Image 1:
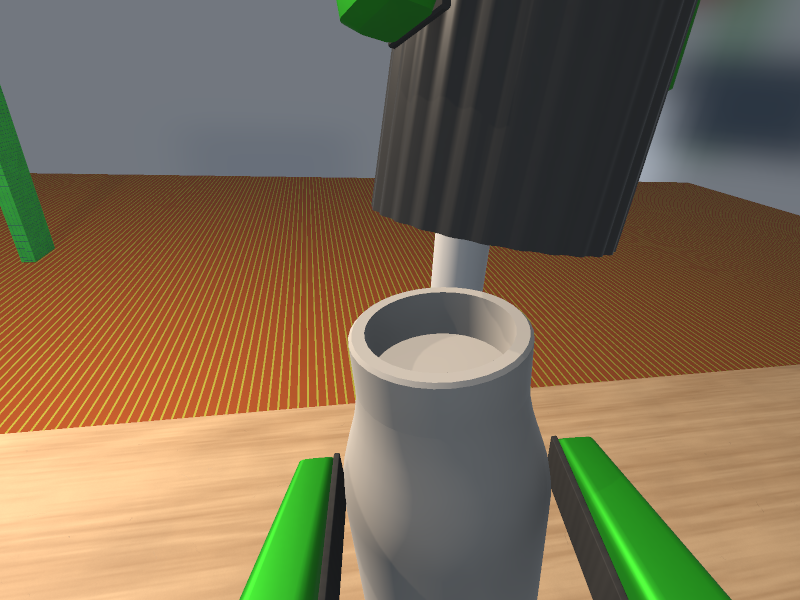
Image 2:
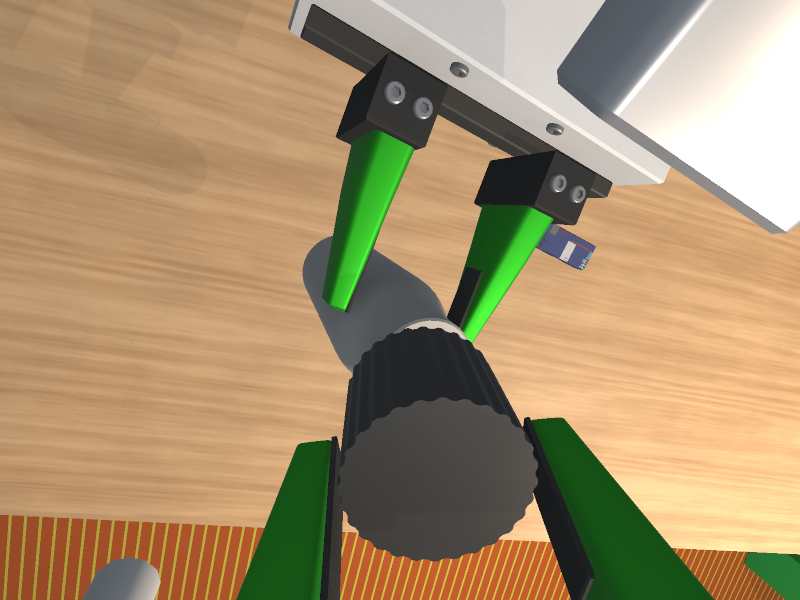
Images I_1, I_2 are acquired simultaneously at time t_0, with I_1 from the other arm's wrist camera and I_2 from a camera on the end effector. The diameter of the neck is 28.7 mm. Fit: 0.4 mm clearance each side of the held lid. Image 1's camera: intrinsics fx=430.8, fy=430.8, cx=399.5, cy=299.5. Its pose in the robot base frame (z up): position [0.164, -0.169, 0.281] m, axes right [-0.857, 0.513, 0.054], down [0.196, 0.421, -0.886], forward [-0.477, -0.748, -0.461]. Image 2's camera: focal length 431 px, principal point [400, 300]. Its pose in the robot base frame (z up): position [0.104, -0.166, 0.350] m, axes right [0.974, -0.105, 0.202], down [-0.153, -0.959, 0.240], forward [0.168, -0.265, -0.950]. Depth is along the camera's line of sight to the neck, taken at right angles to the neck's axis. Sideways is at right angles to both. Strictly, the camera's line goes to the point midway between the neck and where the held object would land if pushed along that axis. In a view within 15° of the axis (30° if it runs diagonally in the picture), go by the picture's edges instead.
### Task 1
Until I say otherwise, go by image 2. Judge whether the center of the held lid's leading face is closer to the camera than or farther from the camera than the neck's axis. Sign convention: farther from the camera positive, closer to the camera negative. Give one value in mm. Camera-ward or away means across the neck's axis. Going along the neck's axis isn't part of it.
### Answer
-6

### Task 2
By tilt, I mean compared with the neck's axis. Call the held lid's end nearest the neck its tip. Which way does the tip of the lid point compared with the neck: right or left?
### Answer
Right

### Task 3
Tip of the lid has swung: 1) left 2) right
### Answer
2
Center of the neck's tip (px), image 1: [439, 326]
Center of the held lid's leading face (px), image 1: [488, 224]
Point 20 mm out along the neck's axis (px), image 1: [434, 199]
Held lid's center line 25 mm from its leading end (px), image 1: [533, 20]
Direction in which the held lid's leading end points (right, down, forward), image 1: [-0.15, 0.93, 0.33]
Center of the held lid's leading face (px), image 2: [421, 394]
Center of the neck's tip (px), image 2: [425, 369]
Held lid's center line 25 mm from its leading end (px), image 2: [436, 471]
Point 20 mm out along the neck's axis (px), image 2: [458, 407]
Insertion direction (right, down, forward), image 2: [-0.32, -0.28, 0.91]
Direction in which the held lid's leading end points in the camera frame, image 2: [-0.05, -0.32, 0.94]
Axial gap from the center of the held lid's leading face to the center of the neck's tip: 16 mm
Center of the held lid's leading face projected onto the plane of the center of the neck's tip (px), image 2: [399, 365]
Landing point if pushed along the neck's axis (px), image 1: [486, 319]

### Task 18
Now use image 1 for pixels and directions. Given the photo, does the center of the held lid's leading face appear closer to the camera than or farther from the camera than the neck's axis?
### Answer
Farther

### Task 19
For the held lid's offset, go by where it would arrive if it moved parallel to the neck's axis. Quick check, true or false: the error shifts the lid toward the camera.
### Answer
False
